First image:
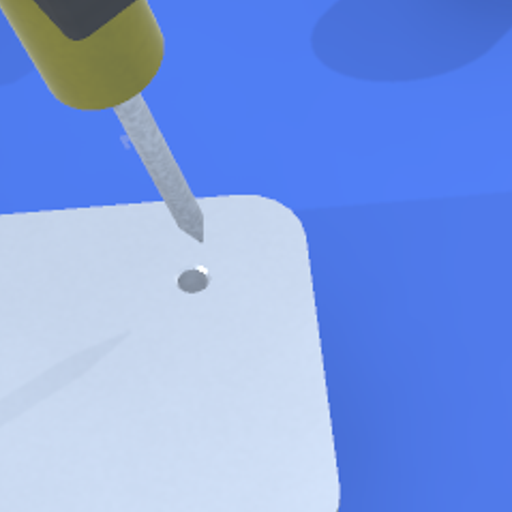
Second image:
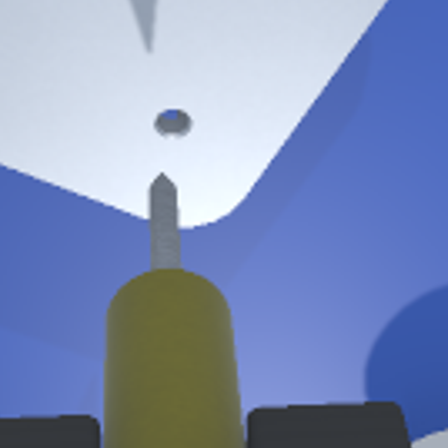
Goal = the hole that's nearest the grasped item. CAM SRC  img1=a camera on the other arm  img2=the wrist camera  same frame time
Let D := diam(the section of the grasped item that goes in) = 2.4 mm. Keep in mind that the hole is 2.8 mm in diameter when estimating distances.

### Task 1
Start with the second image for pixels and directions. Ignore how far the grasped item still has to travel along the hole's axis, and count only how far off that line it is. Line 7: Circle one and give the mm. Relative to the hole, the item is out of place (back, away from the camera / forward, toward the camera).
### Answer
Back, away from the camera, 1 mm

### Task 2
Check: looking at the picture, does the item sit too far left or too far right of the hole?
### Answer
Too far left

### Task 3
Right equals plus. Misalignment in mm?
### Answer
-1 mm

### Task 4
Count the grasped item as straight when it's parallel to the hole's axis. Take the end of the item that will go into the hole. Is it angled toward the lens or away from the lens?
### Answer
Away from the lens

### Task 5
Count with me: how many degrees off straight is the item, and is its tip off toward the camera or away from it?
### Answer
15.0 degrees, away from the camera.

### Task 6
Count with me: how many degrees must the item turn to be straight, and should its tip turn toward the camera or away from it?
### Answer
15.0 degrees, toward the camera.
